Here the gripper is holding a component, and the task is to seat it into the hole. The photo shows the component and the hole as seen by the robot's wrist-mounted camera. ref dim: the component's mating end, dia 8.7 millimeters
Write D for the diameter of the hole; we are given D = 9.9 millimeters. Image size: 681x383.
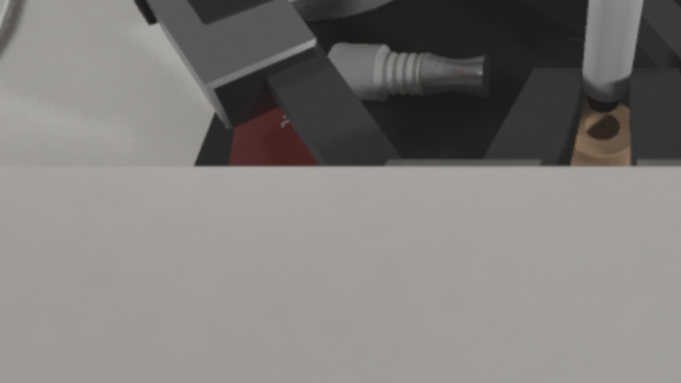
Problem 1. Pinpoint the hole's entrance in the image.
[602, 126]
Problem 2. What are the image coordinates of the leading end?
[603, 102]
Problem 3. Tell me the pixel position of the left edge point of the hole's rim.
[584, 125]
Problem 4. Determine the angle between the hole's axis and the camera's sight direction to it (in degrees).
41
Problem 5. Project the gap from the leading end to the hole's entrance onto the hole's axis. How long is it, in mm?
5.5 mm
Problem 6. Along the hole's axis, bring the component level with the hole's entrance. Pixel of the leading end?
[602, 115]
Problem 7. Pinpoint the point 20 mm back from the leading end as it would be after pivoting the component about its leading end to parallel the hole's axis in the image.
[605, 47]
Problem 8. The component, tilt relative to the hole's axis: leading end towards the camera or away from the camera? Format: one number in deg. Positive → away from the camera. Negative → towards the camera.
0
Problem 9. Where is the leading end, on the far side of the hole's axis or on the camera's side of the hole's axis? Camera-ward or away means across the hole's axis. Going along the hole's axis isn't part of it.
far side
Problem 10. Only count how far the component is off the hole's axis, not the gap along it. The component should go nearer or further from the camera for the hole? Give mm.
Nearer, 4.1 mm.
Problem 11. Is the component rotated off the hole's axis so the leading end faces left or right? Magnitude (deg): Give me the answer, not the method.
3° left
